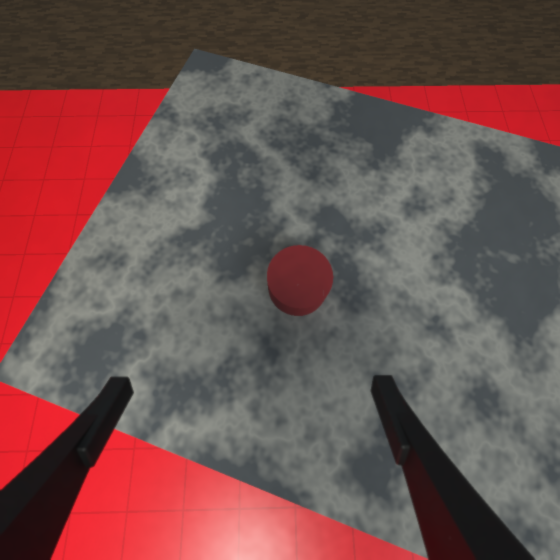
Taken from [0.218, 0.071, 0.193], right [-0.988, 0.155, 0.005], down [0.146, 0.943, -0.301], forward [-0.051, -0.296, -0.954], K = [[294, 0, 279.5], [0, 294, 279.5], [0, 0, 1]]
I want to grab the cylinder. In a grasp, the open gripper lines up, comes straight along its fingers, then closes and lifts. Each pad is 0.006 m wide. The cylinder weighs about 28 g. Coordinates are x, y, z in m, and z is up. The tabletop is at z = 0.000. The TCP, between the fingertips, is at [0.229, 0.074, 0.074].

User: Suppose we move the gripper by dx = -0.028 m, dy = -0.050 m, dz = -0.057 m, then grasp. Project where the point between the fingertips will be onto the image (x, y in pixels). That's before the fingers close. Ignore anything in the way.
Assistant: [294, 288]

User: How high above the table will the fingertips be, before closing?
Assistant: 0.017 m

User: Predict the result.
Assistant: It's held firmly, and lifts cleanly.

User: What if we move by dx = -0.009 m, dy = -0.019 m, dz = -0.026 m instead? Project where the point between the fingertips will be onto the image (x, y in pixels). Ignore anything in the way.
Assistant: [270, 336]

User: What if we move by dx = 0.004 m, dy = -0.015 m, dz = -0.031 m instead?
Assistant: [246, 350]

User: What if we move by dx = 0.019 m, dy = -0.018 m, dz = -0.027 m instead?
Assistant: [214, 350]

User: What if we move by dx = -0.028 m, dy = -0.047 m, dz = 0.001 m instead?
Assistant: [303, 259]
